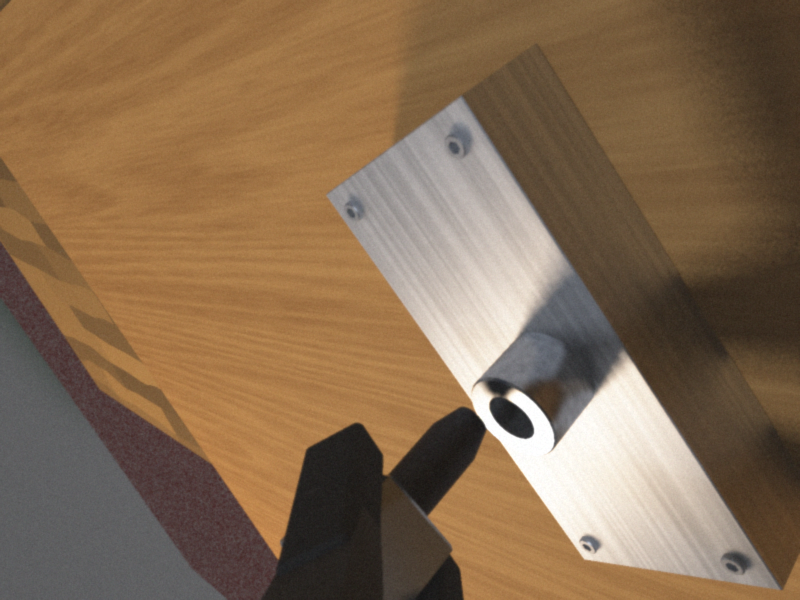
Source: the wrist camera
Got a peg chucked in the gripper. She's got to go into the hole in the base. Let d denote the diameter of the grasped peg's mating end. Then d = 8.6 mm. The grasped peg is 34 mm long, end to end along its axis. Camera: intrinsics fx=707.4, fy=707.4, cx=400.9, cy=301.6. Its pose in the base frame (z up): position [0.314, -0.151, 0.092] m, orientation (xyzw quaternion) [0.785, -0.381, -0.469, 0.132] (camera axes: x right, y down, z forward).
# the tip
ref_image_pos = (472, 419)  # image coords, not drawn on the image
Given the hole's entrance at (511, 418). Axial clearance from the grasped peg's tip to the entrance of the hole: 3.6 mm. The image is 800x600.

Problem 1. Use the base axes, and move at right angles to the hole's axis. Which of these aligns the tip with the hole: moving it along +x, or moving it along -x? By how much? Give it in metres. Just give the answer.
+x, 0.0025 m
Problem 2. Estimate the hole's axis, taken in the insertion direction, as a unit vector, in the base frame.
[0.00, 0.00, -1.00]
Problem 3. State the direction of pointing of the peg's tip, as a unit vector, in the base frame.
[0.11, 0.02, -0.99]
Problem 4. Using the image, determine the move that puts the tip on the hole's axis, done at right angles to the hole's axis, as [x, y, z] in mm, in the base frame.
[2.5, -4.4, 0.0]
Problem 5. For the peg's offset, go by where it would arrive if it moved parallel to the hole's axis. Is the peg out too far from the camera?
Yes
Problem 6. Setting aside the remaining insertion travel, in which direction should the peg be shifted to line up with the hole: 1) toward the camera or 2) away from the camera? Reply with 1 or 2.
1
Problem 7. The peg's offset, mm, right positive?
-4.5 mm
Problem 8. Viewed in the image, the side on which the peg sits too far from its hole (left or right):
Left
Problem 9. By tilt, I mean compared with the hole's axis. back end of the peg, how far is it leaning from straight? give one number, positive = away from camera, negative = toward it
+6°
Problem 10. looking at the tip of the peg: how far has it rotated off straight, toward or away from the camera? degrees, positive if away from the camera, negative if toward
-6°
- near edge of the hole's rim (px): (521, 407)
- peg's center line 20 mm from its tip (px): (392, 513)
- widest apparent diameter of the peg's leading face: 36 px
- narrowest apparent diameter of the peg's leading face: 14 px
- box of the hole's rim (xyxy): [488, 396, 535, 439]
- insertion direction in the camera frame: [0.64, -0.57, 0.52]
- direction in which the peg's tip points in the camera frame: [0.64, -0.63, 0.44]
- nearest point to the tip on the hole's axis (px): (498, 433)
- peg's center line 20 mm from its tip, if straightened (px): (393, 507)
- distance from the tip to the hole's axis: 0.0050 m
